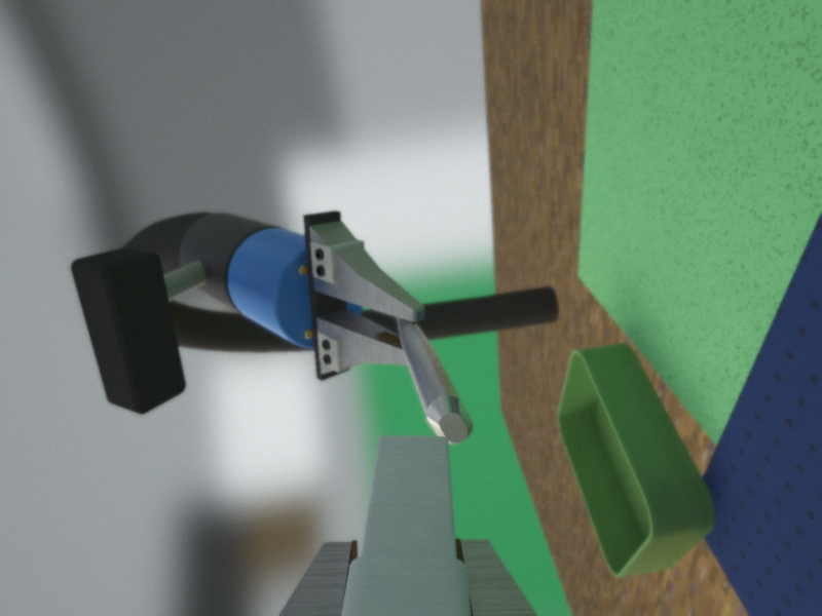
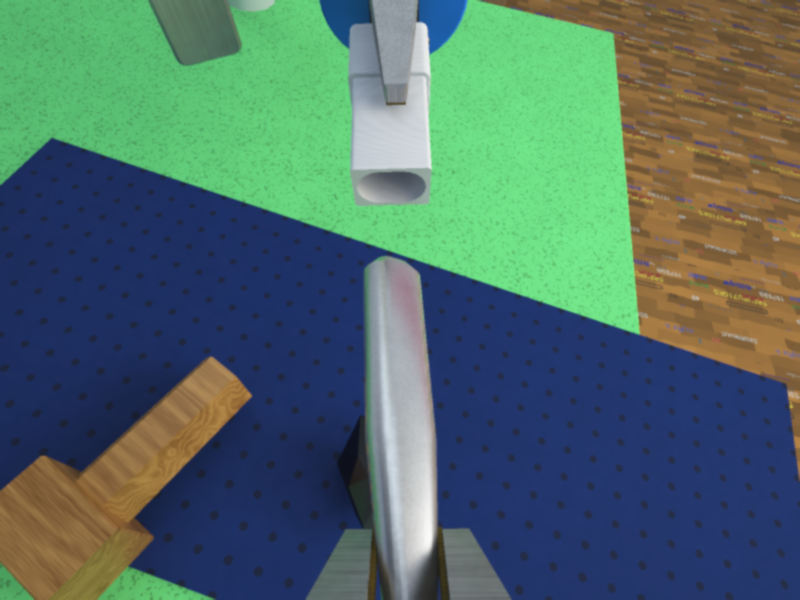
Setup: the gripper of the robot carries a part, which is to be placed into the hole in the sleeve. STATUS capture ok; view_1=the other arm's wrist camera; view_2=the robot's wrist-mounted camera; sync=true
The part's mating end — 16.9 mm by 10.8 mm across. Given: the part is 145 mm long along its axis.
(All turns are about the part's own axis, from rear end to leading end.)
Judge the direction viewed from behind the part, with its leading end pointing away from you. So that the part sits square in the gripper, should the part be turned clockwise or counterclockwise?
counterclockwise
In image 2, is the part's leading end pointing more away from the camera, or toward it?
away
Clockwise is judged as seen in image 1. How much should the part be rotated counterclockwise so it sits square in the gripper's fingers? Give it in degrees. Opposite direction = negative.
-28
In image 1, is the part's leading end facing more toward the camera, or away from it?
toward
